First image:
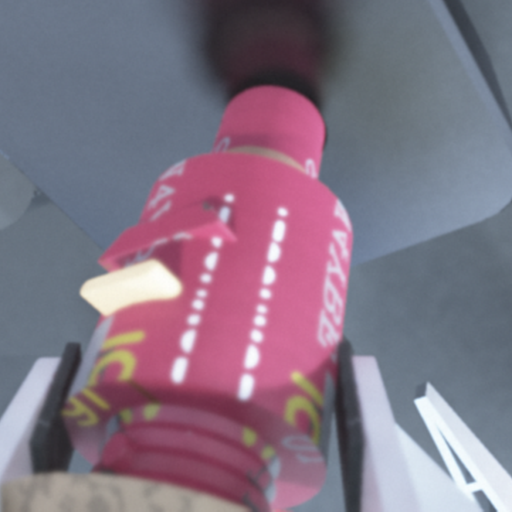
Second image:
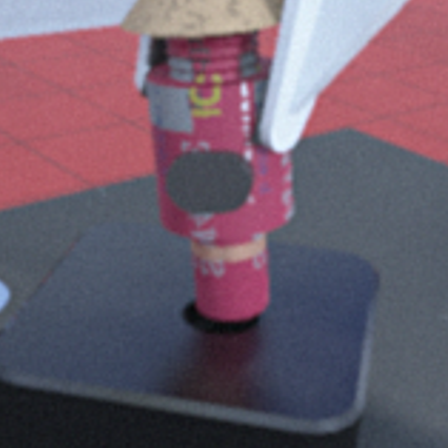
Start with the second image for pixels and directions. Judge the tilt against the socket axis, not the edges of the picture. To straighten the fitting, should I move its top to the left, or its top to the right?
Top to the right
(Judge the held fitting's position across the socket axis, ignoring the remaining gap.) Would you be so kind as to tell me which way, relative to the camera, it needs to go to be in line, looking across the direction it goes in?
Toward the camera
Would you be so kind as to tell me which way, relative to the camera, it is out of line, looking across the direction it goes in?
Away from the camera
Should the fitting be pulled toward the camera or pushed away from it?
pulled
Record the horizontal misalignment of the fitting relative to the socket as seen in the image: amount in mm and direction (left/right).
3 mm right
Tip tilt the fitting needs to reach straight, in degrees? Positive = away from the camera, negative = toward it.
+2°
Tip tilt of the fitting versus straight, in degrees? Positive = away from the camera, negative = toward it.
-2°
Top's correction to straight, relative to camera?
2° toward the camera.
